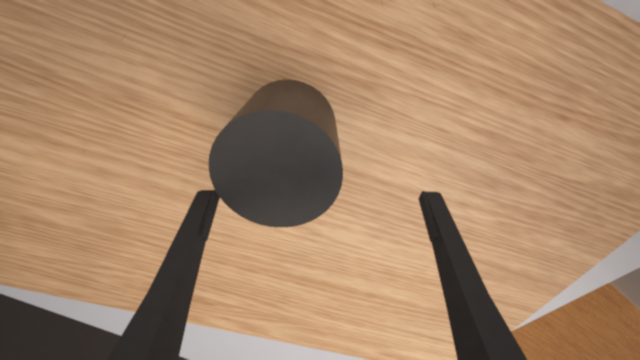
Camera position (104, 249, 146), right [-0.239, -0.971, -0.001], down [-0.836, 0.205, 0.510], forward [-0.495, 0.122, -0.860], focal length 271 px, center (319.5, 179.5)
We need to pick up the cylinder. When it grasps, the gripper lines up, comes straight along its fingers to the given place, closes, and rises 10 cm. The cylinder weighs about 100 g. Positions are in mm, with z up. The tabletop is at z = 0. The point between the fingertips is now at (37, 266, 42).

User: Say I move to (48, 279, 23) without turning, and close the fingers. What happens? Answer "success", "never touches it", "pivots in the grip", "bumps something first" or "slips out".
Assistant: success

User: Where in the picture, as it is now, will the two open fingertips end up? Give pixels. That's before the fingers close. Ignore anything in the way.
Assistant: (197, 159) and (381, 160)

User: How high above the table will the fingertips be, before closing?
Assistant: 23 mm

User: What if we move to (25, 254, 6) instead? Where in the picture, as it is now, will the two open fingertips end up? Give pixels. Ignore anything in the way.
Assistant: (264, 172) and (422, 173)

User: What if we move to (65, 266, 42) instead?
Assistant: (189, 138) and (415, 139)
